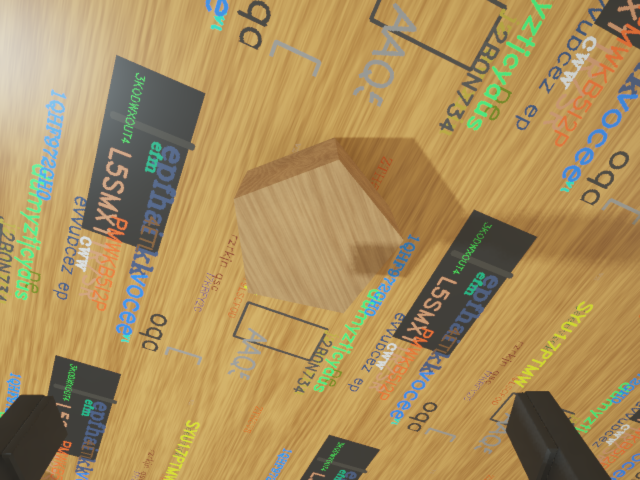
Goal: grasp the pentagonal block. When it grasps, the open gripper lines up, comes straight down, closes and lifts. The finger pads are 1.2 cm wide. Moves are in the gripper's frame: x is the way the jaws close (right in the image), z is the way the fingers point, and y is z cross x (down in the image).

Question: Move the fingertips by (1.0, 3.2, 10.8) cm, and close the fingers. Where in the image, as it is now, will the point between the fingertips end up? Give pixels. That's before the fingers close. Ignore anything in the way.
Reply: (322, 280)

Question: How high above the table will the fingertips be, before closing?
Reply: 1.0 cm

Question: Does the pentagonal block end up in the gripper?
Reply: No.
